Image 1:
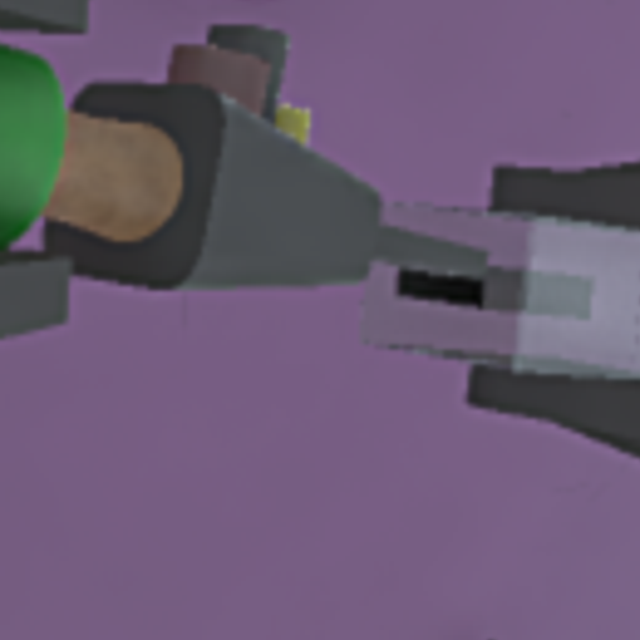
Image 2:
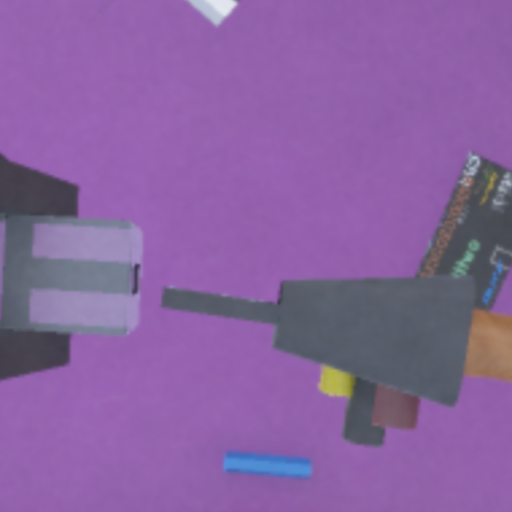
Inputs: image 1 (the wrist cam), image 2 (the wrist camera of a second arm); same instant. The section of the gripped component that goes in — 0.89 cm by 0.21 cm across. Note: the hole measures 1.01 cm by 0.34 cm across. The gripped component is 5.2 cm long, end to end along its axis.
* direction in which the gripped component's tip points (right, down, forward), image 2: [-0.99, -0.15, 0.06]
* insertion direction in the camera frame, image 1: [0.76, 0.09, 0.64]
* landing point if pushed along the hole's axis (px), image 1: (479, 264)

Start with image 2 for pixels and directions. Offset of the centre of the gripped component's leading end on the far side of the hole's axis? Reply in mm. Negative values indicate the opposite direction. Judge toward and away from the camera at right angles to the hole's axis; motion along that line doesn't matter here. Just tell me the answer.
-4.1

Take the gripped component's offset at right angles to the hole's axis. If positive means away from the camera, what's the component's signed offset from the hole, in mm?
-4.1 mm
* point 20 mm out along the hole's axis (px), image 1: (238, 259)
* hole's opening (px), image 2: (136, 279)

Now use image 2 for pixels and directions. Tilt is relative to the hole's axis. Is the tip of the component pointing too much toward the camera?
No

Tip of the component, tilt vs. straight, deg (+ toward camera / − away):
-2°
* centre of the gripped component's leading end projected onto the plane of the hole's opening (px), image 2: (132, 294)
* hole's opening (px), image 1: (440, 281)
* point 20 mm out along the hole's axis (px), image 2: (316, 289)
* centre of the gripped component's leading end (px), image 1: (447, 260)
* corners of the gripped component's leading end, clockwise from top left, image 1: (410, 242), (489, 252), (484, 279), (406, 268)
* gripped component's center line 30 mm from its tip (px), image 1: (134, 183)
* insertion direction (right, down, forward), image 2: [-1.00, -0.06, 0.02]
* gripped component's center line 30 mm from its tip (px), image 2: (446, 338)
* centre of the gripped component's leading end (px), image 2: (165, 296)

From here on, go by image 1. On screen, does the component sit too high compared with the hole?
Yes

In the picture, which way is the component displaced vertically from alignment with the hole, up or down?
Up
